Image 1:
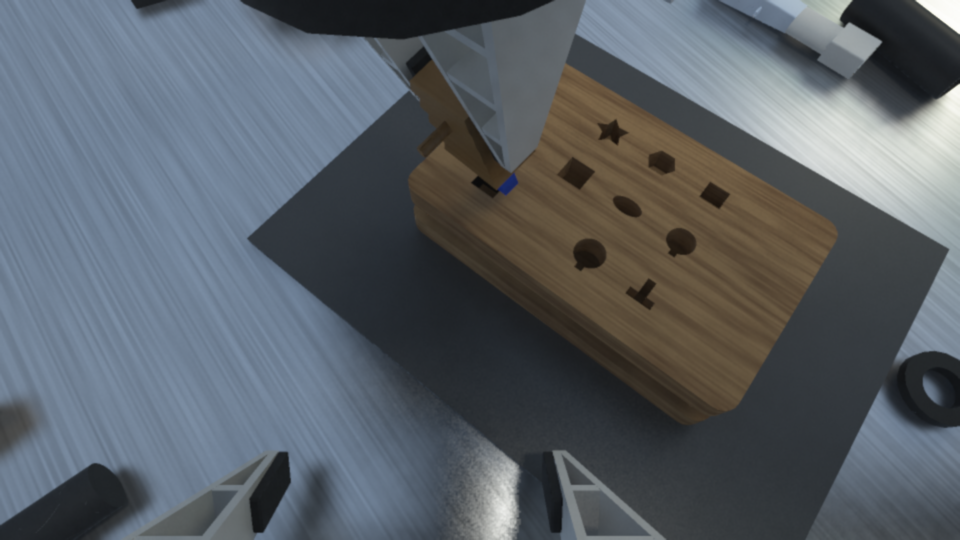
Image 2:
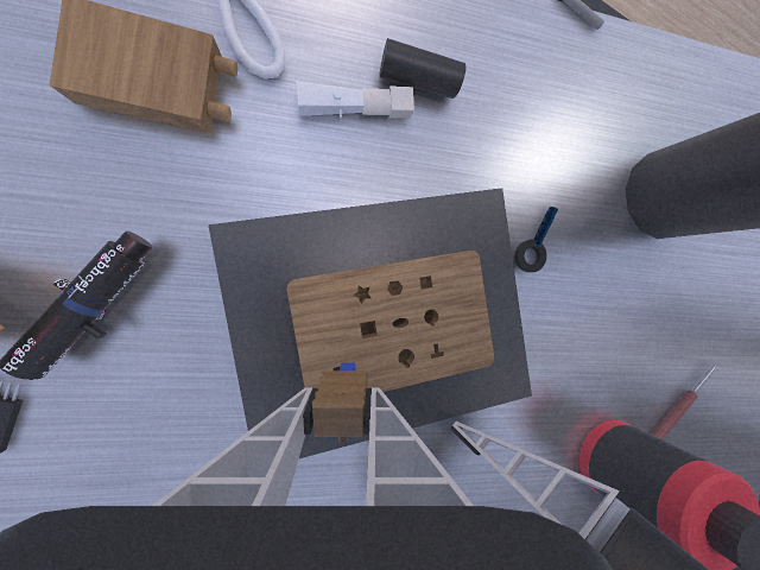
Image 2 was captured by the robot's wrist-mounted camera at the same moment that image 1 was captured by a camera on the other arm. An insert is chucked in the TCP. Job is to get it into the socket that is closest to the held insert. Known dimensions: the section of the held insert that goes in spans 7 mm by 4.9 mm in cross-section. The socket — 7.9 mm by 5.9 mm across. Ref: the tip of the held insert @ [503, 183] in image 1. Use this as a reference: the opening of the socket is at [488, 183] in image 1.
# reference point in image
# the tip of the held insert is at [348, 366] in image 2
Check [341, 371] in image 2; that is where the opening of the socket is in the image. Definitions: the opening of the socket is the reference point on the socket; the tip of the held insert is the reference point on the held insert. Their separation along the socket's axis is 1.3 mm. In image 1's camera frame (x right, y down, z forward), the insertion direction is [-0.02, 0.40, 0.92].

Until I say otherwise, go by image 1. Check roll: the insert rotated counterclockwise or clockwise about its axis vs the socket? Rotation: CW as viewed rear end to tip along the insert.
clockwise
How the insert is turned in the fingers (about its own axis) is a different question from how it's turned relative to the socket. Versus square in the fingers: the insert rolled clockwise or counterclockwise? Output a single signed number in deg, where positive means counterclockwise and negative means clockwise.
0
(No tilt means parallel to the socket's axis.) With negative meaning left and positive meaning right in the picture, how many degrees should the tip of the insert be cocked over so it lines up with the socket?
-17°
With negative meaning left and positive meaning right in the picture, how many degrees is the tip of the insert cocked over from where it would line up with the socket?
17°
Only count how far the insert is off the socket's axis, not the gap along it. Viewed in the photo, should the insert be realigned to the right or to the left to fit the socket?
Left
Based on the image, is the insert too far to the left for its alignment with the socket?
No
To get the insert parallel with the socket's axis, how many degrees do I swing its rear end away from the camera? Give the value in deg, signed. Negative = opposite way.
2
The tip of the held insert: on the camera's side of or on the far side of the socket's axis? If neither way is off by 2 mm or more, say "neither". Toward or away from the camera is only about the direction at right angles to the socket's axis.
neither
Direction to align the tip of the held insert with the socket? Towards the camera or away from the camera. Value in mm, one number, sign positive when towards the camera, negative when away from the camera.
-0.4
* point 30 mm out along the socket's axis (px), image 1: [492, 111]
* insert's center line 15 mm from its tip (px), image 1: [489, 152]
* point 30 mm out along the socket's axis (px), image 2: [347, 393]
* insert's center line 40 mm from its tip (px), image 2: [338, 419]
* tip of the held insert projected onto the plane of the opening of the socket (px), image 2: [348, 366]
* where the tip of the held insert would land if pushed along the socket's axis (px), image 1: [503, 185]
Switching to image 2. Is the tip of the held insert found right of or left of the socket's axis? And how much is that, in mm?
right, 4.0 mm
